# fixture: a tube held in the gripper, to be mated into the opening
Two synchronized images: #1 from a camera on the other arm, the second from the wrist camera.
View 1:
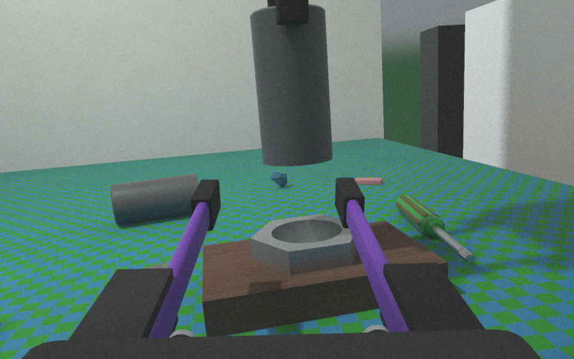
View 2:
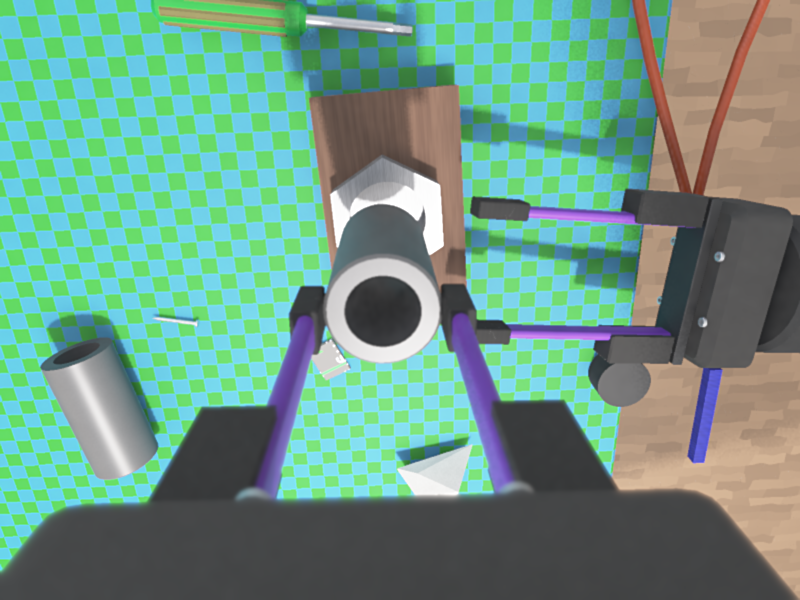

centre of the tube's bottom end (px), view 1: [297, 159]
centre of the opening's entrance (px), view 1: [306, 230]
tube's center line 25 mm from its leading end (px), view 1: [294, 115]
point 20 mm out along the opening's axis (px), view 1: [304, 196]
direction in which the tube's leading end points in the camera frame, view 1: [0.07, 0.97, 0.21]
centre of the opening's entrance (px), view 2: [387, 220]
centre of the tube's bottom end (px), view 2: [382, 245]
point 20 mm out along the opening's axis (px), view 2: [388, 230]
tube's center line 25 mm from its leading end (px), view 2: [382, 262]
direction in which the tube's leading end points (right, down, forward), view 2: [-0.03, -0.36, 0.93]
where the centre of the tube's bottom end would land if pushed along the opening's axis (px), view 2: [382, 224]
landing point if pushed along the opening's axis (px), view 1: [302, 229]
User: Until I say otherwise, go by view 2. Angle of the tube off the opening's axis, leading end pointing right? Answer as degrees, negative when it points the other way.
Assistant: 0
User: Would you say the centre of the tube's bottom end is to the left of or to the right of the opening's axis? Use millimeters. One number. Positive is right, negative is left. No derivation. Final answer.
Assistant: -2.9
